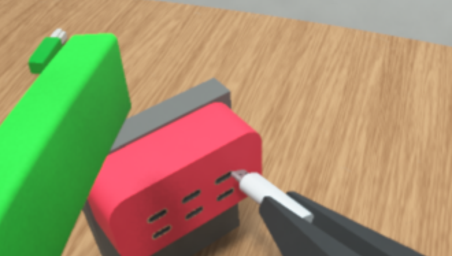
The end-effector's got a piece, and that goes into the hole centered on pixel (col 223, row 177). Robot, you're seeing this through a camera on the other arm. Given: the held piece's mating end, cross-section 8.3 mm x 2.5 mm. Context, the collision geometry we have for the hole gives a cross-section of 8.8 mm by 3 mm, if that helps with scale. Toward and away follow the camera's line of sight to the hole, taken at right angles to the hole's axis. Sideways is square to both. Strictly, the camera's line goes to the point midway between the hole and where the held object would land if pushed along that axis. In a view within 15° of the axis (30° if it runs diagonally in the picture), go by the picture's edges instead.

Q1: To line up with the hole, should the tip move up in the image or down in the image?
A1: Down
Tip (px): (237, 172)
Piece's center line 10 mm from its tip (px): (253, 184)
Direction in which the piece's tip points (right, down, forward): [-0.73, -0.47, 0.49]
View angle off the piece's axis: 57°
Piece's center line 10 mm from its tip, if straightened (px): (251, 186)
